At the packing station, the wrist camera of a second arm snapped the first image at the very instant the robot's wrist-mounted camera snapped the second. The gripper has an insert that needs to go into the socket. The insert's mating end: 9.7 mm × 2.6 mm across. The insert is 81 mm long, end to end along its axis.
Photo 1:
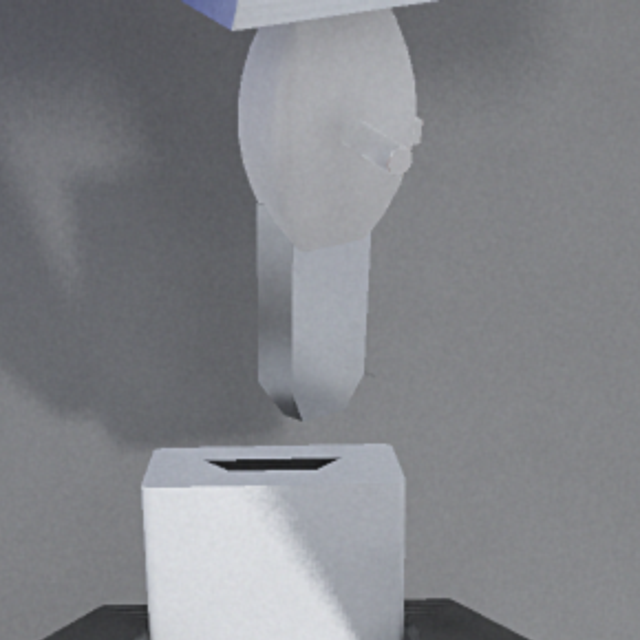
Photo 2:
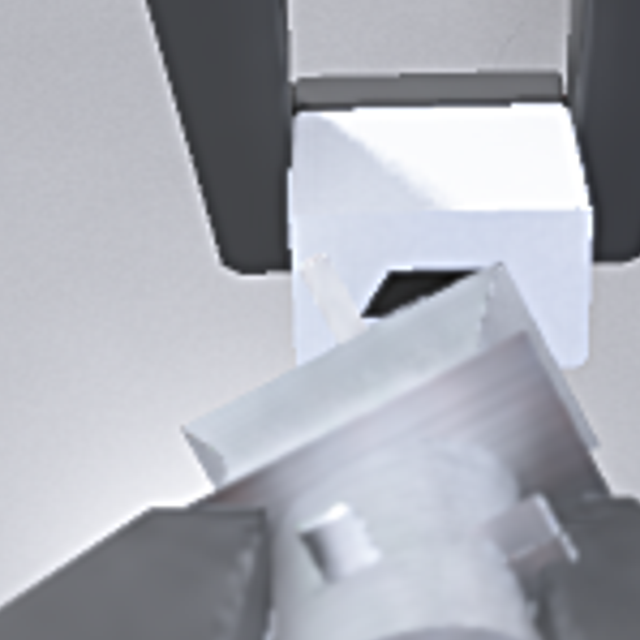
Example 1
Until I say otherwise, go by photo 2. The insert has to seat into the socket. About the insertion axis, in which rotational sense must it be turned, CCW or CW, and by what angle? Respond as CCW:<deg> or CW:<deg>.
CW:27
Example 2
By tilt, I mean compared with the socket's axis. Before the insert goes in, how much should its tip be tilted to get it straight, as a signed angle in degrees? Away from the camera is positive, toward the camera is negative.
-20°
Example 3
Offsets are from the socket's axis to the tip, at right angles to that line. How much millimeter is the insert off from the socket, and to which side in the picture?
3.9 mm to the left
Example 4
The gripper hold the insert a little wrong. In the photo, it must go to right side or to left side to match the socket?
Right side
